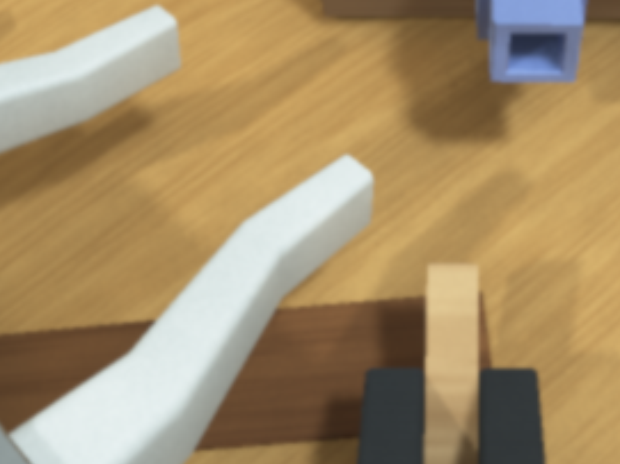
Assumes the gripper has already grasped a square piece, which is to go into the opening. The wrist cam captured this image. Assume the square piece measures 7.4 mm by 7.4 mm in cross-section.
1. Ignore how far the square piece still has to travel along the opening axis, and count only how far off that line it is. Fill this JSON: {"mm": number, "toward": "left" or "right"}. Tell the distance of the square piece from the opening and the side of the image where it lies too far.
{"mm": 13.6, "toward": "left"}
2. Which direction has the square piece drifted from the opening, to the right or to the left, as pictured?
It has drifted to the left.
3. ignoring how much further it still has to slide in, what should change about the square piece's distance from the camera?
make it closer
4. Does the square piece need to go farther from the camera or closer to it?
Closer to the camera, by 12.2 mm.
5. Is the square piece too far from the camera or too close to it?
Too far from the camera, by 12.2 mm.
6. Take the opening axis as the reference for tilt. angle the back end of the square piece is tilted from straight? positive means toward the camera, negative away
-15°
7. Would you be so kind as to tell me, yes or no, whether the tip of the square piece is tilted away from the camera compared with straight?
No
